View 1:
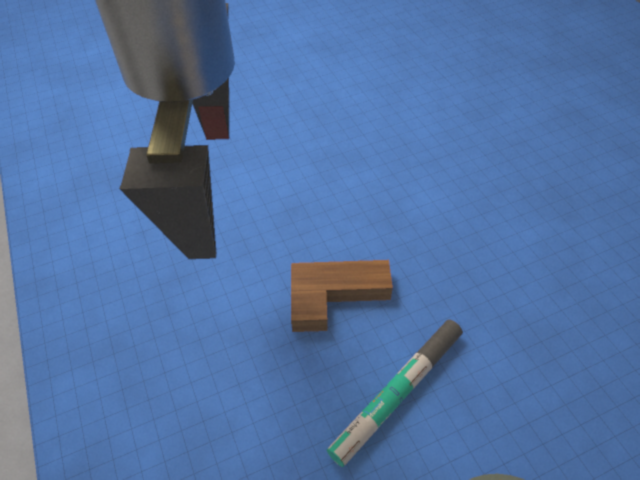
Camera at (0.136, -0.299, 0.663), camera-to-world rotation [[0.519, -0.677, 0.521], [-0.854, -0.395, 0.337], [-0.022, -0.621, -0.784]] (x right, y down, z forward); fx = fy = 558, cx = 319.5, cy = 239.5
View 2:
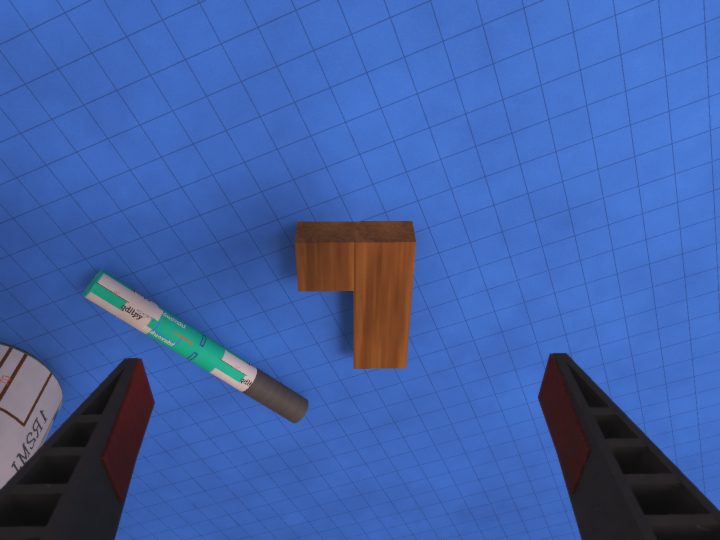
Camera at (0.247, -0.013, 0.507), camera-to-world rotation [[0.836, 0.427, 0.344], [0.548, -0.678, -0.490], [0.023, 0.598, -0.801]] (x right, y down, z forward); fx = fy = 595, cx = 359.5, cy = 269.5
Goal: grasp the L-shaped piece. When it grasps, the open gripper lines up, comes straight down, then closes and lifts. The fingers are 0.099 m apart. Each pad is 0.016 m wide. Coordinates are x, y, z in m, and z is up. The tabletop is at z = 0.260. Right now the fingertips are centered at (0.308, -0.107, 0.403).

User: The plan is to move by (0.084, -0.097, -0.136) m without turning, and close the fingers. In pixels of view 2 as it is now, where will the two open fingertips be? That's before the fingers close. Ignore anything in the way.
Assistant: (291, 355) and (467, 353)

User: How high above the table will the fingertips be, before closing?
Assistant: 0.007 m

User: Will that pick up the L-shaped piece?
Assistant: Yes.

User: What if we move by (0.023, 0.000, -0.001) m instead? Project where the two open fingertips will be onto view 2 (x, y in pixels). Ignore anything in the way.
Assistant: (233, 409) and (605, 404)

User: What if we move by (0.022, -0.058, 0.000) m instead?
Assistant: (147, 516) and (466, 510)

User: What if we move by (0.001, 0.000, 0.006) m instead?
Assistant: (147, 401) and (553, 395)

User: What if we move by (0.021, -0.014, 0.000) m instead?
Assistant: (201, 439) and (561, 434)
